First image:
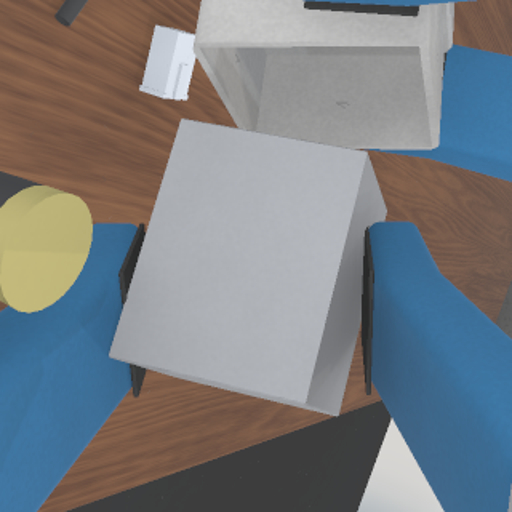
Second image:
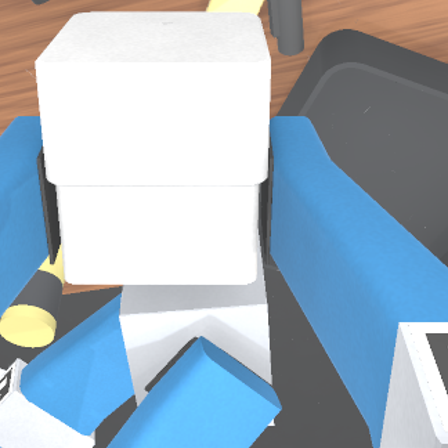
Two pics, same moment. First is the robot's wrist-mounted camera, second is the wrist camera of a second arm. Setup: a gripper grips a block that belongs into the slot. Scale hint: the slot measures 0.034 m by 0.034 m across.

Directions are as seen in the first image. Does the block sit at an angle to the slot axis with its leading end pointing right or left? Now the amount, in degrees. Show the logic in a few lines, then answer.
Leading end at (292, 167)
30 mm back along its center line: (247, 336)
If it were straight, that would be at (272, 337)
The difference has a component of 25.5 px left
At about 6.19 px/mm, that's 25.5 / 6.19 = 4.1 mm
Its rear end leans asin(4.1 / 30) = 8° that way, so its leading end points right
Answer: 8° right
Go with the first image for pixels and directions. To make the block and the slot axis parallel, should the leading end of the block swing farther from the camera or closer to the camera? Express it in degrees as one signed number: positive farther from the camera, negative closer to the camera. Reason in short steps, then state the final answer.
If it were straight, the block would be seen about 67° from end-on
It's seen about 74° from end-on
Its rear end leans 74 - 67 = 7° farther from the camera, so its leading end points closer to the camera
Answer: +7
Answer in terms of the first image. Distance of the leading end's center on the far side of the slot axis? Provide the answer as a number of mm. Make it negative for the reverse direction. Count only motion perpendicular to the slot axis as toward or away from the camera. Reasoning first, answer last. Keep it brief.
The first image: leading end at (292, 167), slot at (326, 101)
The second image: leading end at (193, 260), slot at (165, 235)
Let g be the gap along the axis, d the offset away from the first image's camera, and s the offset to the right in the first image
s ≈ -4.4 mm
In the first image it looks 11.8 mm out along the axis: 0.88 g + 0.47 d + 0.01 s = 11.8
In the second image it looks 5.9 mm across the axis (right is positive): 0.99 d + 0.16 s = 5.9
Solving: g = 9.9 mm, d = 6.7 mm
Answer: +6.7
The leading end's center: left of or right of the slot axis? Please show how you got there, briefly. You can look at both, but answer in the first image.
Leading end at (292, 167), slot at (326, 101)
Gap along the axis ≈ 9.9 mm
Pushed straight in, it lands at (299, 116)
Its miss has a component of 25.3 px left
Scale that way ≈ 5.79 px/mm
Offset = 25.3 / 5.79 = 4.4 mm
Answer: Left
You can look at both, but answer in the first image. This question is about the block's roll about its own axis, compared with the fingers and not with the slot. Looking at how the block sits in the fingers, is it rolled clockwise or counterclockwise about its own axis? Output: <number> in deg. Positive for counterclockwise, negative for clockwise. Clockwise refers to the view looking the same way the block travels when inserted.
+10
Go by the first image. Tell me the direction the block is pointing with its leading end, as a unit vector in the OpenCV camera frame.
[0.23, -0.94, 0.24]
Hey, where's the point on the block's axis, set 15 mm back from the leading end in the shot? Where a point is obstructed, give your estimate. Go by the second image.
(199, 309)
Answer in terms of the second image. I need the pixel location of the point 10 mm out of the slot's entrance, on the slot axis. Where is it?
(167, 275)
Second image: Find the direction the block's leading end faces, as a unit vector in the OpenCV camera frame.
[-0.08, -0.85, -0.52]
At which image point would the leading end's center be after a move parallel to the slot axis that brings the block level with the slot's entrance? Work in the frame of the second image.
(192, 221)
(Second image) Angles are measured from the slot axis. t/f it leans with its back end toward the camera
false
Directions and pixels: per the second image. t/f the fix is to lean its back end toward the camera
true
